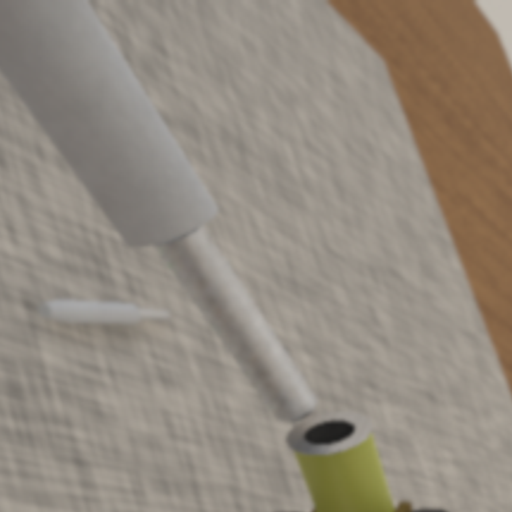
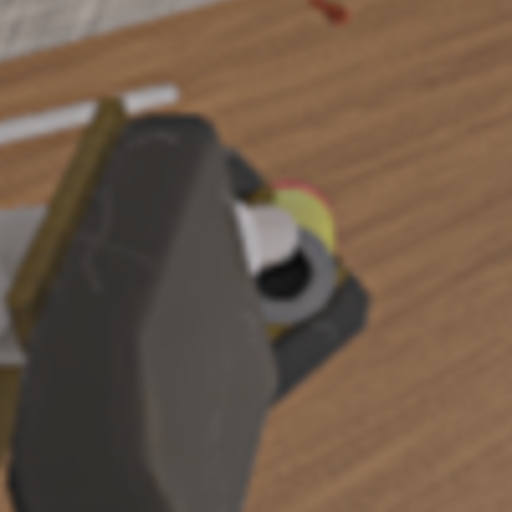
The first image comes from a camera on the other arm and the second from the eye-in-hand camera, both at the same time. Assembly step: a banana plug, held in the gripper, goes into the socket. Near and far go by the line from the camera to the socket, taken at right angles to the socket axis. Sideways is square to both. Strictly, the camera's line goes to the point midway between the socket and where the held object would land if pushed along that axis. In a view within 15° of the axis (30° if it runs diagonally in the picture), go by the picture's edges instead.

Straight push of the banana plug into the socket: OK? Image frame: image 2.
No. Swing the banana plug's tail end 11 degrees right and 7 degrees down in the image, pivoting on its leading end. Move the banana plug 0.5 mm right and 3.2 mm down in the image. Then guide it straight in.
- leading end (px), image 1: (299, 413)
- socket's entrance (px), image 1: (329, 432)
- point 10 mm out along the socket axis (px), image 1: (295, 331)
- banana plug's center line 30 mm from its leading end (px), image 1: (56, 54)
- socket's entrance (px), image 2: (281, 272)
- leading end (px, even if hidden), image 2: (271, 233)
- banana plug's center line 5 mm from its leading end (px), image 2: (254, 237)
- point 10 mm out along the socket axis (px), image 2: (277, 300)
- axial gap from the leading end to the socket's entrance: 1.2 mm
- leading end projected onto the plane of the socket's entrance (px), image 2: (271, 230)
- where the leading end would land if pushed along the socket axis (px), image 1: (304, 424)
